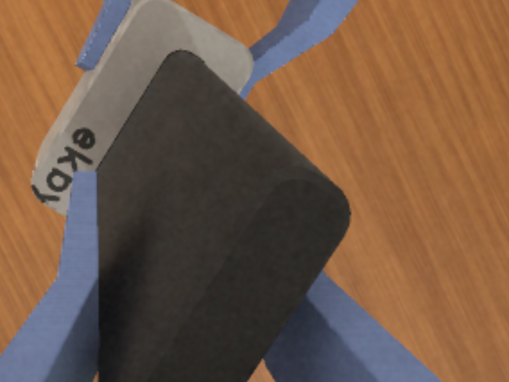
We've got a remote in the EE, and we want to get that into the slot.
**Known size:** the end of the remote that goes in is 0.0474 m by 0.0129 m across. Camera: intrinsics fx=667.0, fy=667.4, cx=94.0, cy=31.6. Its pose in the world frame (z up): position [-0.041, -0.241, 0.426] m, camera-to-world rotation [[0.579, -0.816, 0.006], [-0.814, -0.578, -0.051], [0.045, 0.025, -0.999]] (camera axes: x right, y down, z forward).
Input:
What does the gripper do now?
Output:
It's lined up and straight, so push it straight in.
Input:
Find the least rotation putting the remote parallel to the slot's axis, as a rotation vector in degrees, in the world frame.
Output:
[0, 0, 0]
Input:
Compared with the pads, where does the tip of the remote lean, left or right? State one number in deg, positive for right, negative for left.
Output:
-0.1
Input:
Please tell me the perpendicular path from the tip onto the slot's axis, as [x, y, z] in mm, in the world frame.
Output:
[0.0, -0.2, 0.0]
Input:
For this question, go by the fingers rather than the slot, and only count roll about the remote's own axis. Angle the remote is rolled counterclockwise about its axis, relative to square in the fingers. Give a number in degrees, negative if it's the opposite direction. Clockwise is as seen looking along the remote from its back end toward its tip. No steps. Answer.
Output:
-31.5
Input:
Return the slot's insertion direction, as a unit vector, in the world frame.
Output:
[0.10, 0.02, -1.00]
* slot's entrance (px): (150, 126)
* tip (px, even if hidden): (149, 126)
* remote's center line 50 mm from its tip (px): (171, 186)
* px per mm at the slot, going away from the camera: 3.4
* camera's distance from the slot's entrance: 19.2 cm
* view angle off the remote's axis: 15.3°
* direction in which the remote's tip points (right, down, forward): [-0.01, -0.11, 0.99]
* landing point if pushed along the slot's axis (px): (149, 126)
